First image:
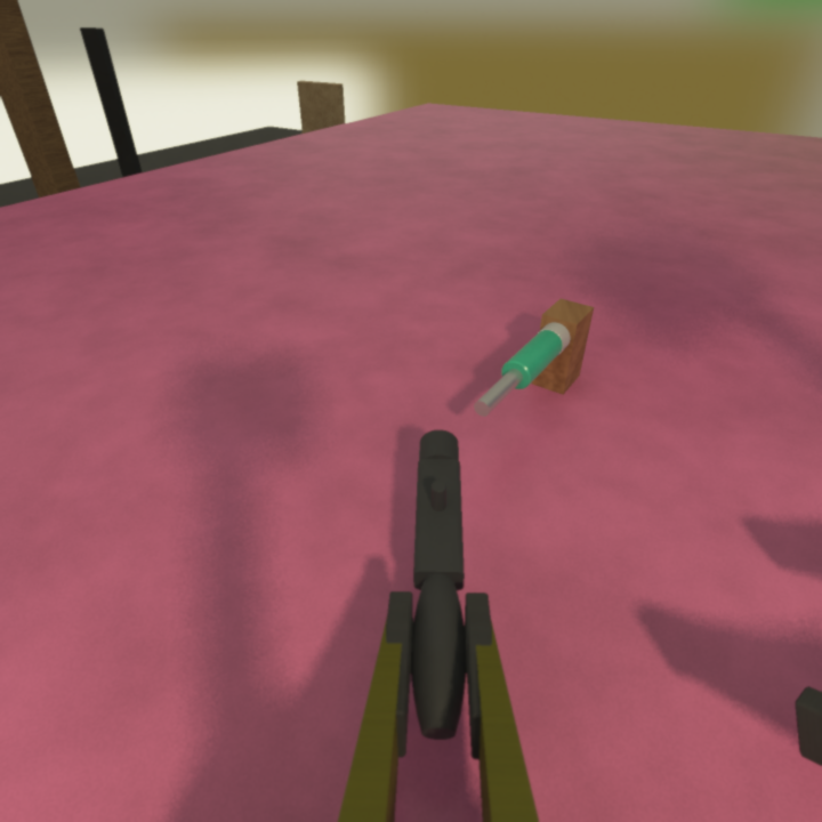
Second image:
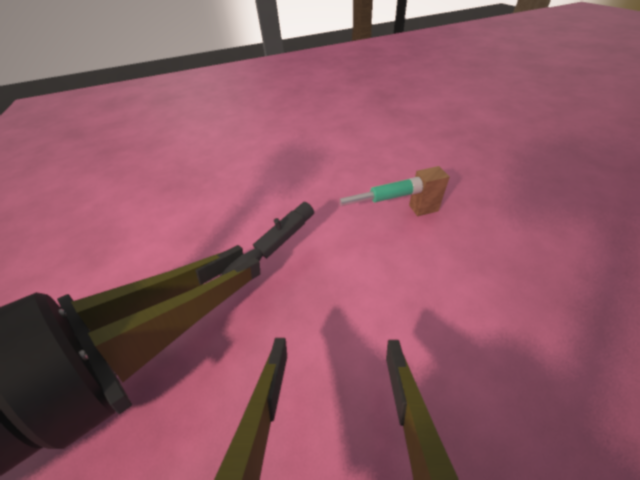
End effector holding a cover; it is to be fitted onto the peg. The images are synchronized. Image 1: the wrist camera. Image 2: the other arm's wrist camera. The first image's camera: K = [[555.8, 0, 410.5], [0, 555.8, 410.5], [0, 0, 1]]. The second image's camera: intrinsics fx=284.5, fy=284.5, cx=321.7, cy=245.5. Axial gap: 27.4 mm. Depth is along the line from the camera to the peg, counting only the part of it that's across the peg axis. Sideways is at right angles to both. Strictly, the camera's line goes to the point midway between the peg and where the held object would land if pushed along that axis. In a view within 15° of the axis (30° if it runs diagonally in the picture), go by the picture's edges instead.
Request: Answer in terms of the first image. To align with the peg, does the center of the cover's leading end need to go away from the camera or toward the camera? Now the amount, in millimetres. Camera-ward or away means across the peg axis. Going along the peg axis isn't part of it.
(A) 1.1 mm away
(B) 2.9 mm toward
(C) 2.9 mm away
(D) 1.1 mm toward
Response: D
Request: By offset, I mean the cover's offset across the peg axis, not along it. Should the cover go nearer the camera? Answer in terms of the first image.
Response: Yes
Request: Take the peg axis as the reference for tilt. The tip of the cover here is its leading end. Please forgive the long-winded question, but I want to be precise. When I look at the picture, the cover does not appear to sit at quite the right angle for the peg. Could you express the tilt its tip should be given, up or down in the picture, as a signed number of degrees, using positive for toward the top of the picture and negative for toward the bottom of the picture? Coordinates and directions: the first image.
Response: -31°
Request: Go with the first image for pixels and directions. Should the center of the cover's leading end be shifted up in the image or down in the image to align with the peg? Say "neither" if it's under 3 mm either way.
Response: neither
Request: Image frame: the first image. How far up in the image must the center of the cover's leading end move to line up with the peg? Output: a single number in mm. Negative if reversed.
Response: -1.8
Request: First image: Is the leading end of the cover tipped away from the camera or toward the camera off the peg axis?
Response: away
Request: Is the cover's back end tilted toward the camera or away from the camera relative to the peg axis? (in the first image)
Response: toward
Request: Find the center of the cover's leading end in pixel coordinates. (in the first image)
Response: (439, 443)
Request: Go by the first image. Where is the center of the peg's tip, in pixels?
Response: (481, 408)
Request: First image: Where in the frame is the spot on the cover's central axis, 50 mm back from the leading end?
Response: (438, 564)
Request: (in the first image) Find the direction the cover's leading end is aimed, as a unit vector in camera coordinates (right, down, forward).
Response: [0.04, -0.67, 0.74]
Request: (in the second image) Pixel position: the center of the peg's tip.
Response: (340, 202)
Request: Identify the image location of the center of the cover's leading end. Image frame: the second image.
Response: (308, 208)
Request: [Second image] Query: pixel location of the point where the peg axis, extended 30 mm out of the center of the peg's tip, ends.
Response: (306, 210)
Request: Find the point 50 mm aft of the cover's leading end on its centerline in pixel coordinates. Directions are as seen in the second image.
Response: (265, 246)
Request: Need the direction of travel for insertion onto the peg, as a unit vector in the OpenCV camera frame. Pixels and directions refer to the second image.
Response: [0.96, -0.24, 0.13]
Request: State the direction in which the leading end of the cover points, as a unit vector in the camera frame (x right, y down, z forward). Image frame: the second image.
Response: [0.66, -0.65, 0.38]
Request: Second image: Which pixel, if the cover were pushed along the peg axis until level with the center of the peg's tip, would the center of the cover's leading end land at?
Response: (339, 200)
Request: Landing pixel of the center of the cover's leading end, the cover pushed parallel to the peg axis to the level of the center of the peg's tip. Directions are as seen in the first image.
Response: (476, 406)
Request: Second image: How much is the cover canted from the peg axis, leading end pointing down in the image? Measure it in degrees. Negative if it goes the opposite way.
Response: -26
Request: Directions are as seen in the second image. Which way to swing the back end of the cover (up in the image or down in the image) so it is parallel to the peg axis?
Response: up
